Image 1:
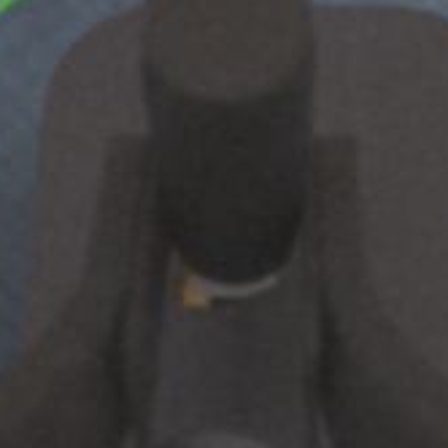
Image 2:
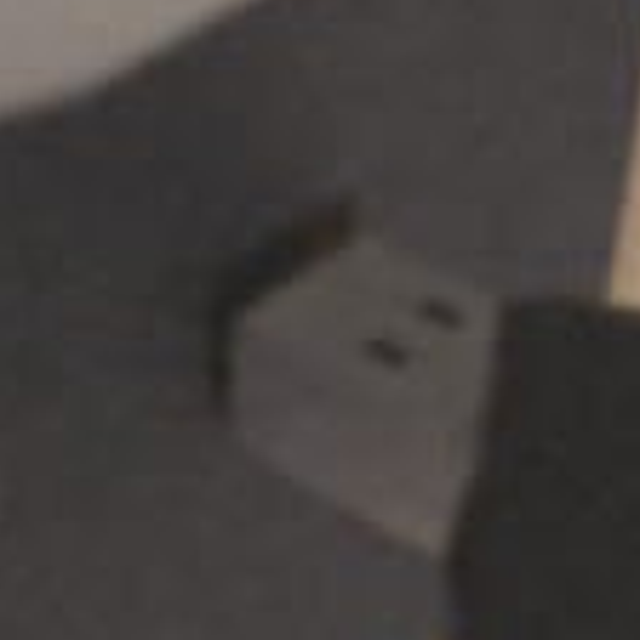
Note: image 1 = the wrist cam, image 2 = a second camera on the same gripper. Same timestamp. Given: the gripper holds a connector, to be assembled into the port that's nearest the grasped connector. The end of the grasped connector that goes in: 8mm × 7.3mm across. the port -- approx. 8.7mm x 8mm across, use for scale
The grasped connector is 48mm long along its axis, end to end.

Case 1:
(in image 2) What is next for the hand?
Shift the connector 1 mm up in the image and 1 mm toward the camera. Then slide it straight in.

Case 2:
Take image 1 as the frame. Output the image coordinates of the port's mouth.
(219, 259)

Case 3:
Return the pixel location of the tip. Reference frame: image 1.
(236, 255)

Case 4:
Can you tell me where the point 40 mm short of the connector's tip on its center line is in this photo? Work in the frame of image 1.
(229, 67)

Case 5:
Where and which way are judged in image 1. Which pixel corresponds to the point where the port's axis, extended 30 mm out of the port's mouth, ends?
(203, 141)

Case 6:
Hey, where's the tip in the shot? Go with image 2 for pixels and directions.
(290, 346)

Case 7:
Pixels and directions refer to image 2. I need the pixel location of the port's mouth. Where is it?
(280, 310)

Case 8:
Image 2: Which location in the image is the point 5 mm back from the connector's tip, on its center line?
(390, 399)

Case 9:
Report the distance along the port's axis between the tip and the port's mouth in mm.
1 mm

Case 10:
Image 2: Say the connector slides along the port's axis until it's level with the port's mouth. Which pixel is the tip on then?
(280, 340)

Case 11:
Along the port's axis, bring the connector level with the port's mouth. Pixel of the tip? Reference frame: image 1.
(236, 256)

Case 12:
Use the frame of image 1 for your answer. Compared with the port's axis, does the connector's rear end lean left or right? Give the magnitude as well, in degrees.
Right, 0.8 degrees
